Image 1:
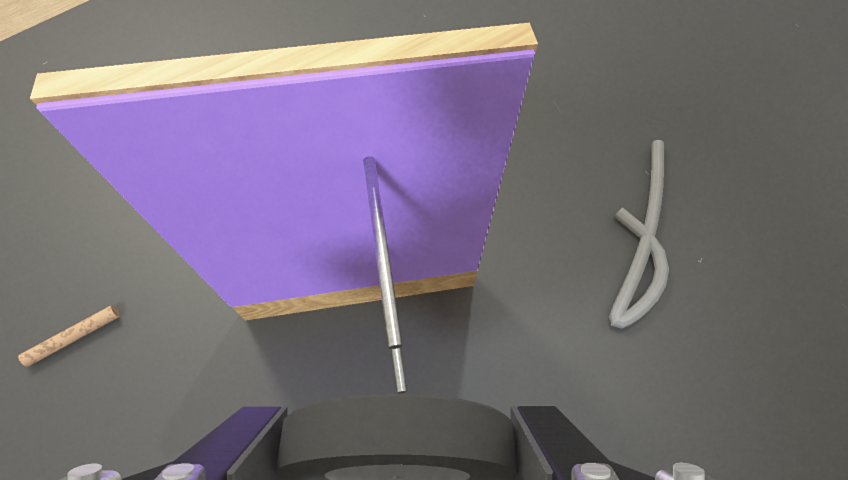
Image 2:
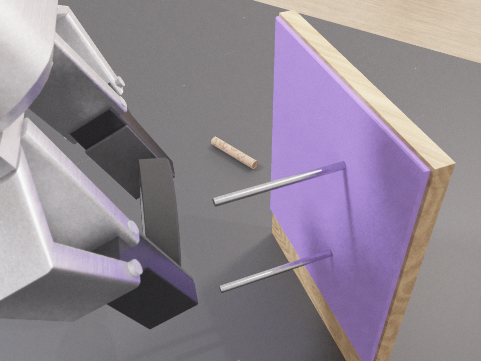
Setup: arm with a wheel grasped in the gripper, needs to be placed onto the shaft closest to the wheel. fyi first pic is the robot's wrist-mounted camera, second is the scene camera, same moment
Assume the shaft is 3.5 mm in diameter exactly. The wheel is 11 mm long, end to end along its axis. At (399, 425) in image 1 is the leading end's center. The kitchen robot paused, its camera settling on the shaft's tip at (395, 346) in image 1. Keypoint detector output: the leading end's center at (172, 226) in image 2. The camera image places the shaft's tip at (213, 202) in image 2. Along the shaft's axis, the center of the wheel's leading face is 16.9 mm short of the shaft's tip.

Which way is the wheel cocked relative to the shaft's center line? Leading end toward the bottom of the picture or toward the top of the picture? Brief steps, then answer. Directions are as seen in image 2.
Leading end at (172, 226)
10 mm back along its center line: (147, 229)
If it were straight, that would be at (148, 234)
The difference has a component of 4.9 px toward the top of the picture
At about 2.59 px/mm, that's 4.9 / 2.59 = 1.9 mm
Its back end leans asin(1.9 / 10) = 11° that way, so its leading end points toward the bottom of the picture
=> down
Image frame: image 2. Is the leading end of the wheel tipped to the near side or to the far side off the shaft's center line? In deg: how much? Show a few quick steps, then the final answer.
If it were straight, the wheel would be seen about 83° from end-on
It's seen about 86° from end-on
Its back end leans 86 - 83 = 3° to the far side, so its leading end points to the near side
=> near side, 3°
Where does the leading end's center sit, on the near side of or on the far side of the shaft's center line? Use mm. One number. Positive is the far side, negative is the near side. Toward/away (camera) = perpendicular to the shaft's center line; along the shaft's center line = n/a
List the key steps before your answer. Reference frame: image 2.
Image 2: leading end at (172, 226), shaft at (213, 202)
Image 1: leading end at (399, 425), shaft at (395, 346)
Let g be the gap along the axis, d the offset away from image 2's camera, and s the offset downward in image 2
s ≈ 4.7 mm
In image 2 it looks 18.0 mm out along the axis: 0.98 g + 0.2 d = 18.0
In image 1 it looks -1.8 mm across the axis (right is positive): -0.68 d + 0.73 s = -1.8
Solving: g = 16.8 mm, d = 7.7 mm
=> +7.7
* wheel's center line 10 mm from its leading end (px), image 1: (397, 471)
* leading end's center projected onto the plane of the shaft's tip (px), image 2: (213, 215)
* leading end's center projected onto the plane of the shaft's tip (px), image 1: (389, 357)
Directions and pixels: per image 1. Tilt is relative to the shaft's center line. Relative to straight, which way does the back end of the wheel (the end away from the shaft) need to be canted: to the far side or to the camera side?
Far side
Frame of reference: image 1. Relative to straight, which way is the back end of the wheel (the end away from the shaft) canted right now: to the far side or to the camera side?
Camera side
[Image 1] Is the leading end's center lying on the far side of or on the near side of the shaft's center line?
far side
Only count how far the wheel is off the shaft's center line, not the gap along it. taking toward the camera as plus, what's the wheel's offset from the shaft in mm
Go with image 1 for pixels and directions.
-8.9 mm
